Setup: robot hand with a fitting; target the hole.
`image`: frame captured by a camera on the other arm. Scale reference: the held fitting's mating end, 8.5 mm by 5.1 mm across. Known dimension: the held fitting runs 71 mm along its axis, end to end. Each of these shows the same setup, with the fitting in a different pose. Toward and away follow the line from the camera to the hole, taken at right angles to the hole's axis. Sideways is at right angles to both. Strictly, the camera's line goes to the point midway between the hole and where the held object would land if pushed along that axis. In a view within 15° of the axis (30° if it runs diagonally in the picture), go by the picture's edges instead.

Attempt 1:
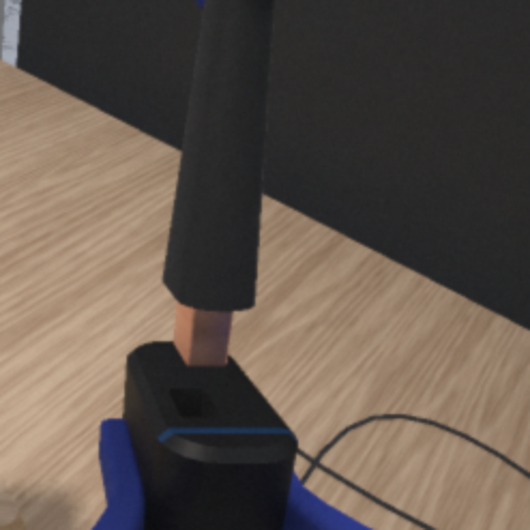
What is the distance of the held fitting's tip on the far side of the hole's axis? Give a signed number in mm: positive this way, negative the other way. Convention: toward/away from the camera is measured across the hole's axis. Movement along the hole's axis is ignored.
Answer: 0.0
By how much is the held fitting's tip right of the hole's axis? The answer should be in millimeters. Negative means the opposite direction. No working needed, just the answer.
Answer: 0.0
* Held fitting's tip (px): (198, 353)

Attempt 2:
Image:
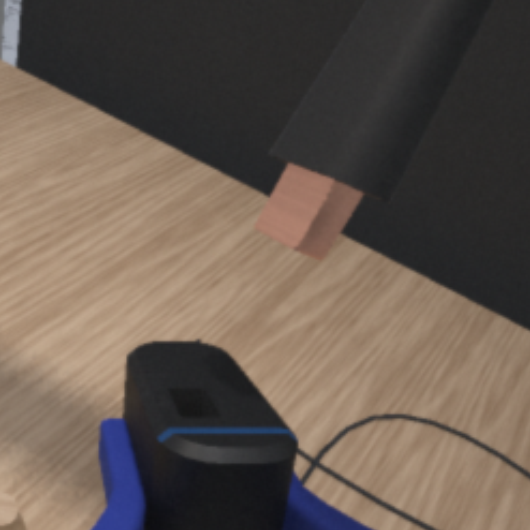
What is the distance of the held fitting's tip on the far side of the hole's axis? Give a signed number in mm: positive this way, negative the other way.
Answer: 3.4
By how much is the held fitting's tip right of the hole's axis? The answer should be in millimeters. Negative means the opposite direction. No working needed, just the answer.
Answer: 8.8
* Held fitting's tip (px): (286, 244)

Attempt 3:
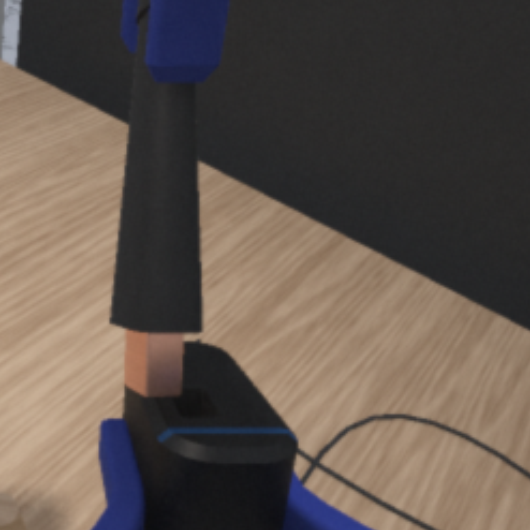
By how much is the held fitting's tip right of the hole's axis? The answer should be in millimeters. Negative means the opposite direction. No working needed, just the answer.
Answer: -5.6
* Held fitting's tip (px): (151, 390)

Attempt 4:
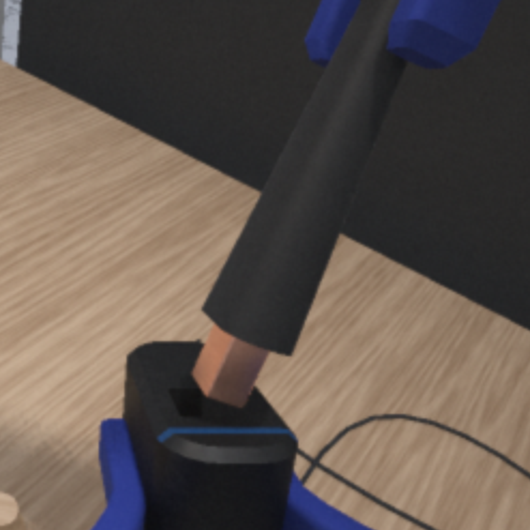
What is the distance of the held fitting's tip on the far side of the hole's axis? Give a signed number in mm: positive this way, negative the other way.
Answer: -2.1
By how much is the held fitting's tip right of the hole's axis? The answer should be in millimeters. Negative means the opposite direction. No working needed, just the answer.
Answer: 2.7
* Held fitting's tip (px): (216, 390)

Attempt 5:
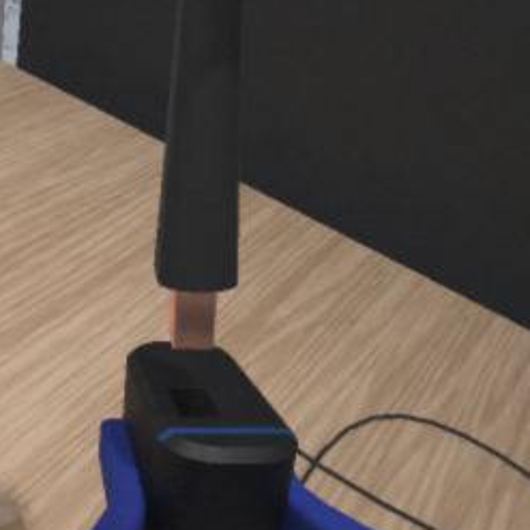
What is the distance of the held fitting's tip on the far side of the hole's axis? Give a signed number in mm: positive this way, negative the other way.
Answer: -0.8
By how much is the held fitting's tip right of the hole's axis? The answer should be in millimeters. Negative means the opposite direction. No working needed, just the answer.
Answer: -1.4
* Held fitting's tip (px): (189, 337)

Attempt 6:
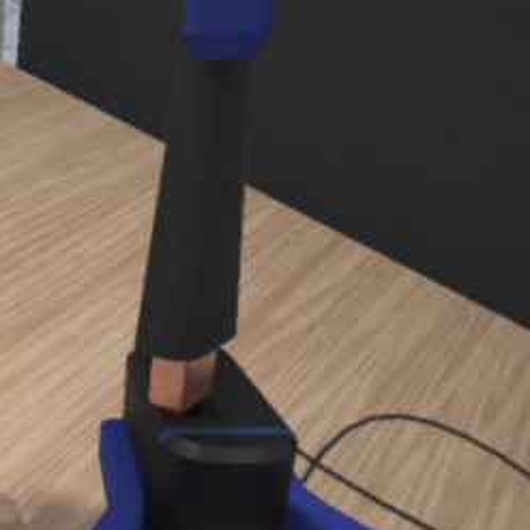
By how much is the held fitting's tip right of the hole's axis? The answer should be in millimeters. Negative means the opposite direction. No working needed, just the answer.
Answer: -1.8
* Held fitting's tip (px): (180, 397)

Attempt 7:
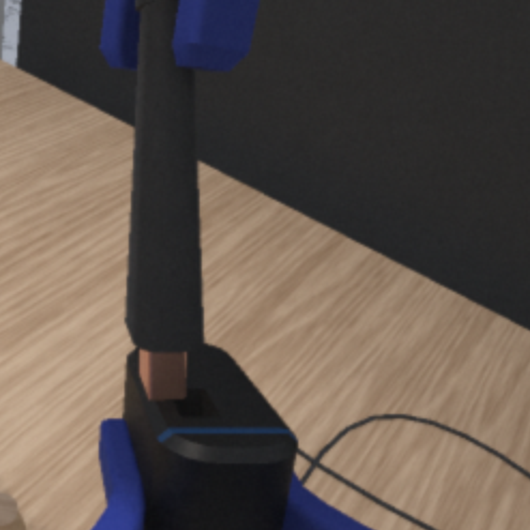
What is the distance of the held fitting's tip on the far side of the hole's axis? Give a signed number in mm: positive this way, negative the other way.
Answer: 3.1
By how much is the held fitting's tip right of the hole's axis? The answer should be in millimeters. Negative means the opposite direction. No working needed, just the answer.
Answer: -4.4
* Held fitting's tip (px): (161, 386)

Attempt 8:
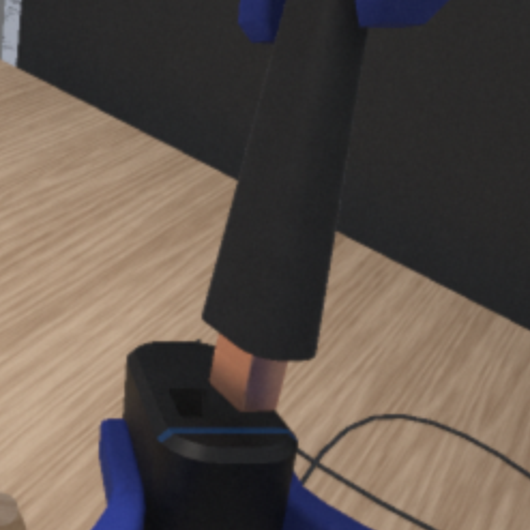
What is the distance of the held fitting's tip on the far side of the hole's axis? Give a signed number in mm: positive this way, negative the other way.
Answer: -2.5
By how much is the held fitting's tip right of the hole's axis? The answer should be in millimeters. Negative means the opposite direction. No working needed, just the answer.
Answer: 5.9
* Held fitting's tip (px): (241, 395)
